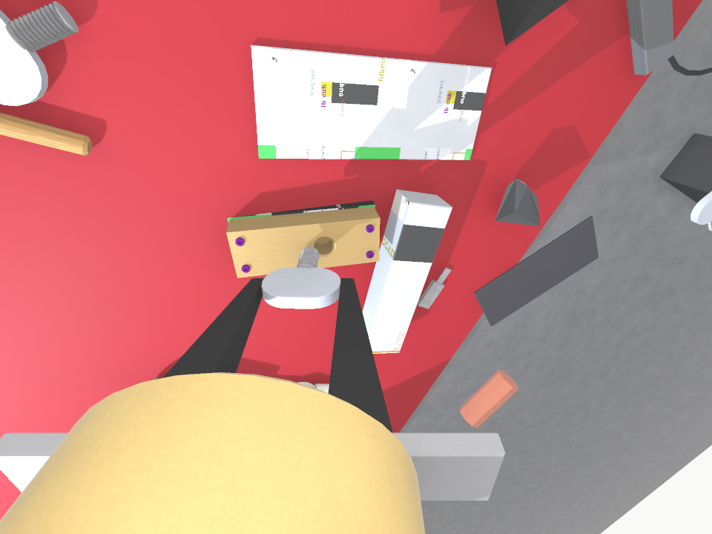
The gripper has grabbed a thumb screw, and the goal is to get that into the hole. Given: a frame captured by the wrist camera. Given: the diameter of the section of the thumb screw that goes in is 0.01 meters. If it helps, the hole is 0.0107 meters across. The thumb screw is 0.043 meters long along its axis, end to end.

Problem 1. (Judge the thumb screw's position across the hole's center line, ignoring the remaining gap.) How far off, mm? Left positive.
8.1 mm
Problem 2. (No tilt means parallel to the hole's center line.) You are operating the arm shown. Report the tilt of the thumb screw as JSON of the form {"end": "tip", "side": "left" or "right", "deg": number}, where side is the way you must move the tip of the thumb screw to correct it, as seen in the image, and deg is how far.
{"end": "tip", "side": "left", "deg": 11}
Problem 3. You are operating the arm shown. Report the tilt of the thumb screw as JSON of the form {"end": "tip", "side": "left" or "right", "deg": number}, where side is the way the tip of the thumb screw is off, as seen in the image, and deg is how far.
{"end": "tip", "side": "right", "deg": 11}
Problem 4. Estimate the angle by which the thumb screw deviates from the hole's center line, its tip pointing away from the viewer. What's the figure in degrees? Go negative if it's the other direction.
3
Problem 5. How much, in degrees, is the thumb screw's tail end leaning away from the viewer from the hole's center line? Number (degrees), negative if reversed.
-3
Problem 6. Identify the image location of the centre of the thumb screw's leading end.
(310, 254)
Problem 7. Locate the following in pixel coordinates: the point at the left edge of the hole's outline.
(314, 248)
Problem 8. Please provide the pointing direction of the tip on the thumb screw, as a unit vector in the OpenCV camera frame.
[0.00, -0.52, 0.86]
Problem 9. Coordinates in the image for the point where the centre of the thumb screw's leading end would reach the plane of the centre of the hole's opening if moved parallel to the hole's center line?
(309, 251)
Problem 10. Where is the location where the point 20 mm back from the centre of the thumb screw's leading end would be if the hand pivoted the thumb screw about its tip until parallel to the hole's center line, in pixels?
(313, 275)
